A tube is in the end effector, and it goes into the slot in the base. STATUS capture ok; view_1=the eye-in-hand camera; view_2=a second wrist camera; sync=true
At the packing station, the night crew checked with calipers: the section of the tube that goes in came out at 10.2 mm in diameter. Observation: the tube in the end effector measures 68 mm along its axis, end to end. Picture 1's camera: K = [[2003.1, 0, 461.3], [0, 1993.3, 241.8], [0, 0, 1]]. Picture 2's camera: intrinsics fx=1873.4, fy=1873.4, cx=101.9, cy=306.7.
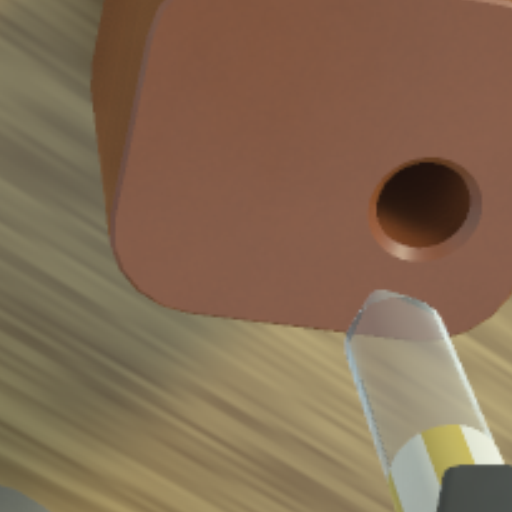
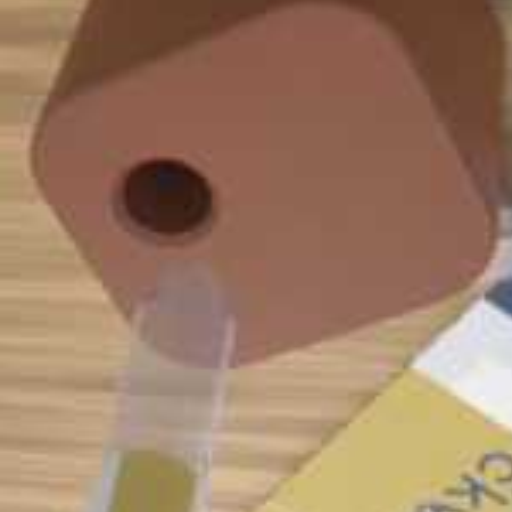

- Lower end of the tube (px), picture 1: (379, 300)
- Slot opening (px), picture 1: (425, 210)
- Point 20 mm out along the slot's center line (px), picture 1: (462, 295)
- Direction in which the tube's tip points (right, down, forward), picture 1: [-0.21, -0.43, 0.88]
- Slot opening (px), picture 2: (165, 202)
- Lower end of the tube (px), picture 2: (196, 270)
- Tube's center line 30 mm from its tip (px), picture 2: (155, 463)
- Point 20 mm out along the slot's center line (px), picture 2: (135, 304)
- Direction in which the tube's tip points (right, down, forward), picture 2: [0.17, -0.62, 0.77]
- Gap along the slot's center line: 20 mm
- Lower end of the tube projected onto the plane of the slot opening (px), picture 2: (222, 167)
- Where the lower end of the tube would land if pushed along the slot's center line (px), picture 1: (348, 212)
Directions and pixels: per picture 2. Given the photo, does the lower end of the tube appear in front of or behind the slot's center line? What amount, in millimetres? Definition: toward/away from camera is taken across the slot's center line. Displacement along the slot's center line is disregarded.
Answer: In front, 7 mm
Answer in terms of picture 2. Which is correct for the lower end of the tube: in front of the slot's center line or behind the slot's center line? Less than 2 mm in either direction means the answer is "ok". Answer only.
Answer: In front
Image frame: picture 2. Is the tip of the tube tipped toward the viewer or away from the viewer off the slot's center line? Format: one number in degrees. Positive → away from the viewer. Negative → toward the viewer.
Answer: -1
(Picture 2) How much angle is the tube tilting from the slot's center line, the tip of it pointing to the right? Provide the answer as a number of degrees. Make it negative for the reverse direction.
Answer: -1
